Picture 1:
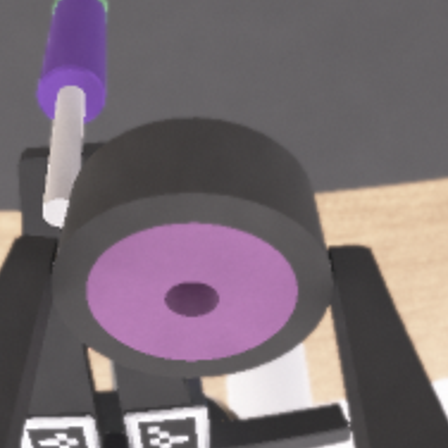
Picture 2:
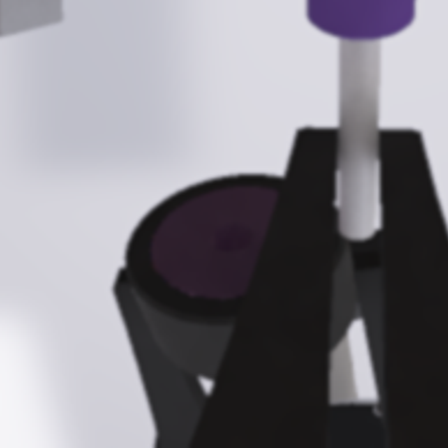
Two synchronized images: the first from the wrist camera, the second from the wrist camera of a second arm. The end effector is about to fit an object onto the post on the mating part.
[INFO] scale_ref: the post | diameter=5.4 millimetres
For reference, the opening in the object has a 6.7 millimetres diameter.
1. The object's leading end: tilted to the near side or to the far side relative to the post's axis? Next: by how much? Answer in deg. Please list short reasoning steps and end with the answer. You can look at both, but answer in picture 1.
If it were straight, the object would be seen about 40° from end-on
It's seen about 42° from end-on
Its tail end leans 42 - 40 = 2° to the far side, so its leading end points to the near side
=> Near side, 2 degrees

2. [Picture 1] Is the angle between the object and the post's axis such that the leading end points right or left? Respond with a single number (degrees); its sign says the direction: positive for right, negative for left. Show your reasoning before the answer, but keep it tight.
Leading end at [192, 216]
10 mm back along its center line: [192, 266]
If it were straight, that would be at [200, 264]
The difference has a component of 8.7 px left
At about 7.63 px/mm, that's 8.7 / 7.63 = 1.1 mm
Its tail end leans asin(1.1 / 10) = 6° that way, so its leading end points right
=> 6

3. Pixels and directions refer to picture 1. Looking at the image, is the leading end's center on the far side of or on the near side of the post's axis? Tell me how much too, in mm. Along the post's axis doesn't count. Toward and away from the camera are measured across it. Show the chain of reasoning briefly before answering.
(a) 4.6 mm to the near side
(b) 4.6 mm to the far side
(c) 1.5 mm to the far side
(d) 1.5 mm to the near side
Leading end at [192, 216], post at [60, 213]
Gap along the axis ≈ 3.8 mm
Pushed straight on, it lands at [189, 200]
Its miss has a component of 8.0 px to the near side
Scale that way ≈ 5.27 px/mm
Offset = 8.0 / 5.27 = 1.5 mm
=> d

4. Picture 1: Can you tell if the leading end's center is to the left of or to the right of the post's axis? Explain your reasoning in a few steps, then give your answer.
Leading end at [192, 216], post at [60, 213]
Gap along the axis ≈ 3.8 mm
Pushed straight on, it lands at [189, 200]
Its miss has a component of 129.6 px right
Scale that way ≈ 6.81 px/mm
Offset = 129.6 / 6.81 = 19.0 mm
=> Right
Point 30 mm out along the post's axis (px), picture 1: [50, 374]
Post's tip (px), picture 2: [357, 227]
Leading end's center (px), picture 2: [232, 237]
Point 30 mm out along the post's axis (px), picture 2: [355, 340]
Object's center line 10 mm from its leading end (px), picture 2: [245, 279]
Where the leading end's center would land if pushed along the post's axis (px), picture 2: [229, 220]
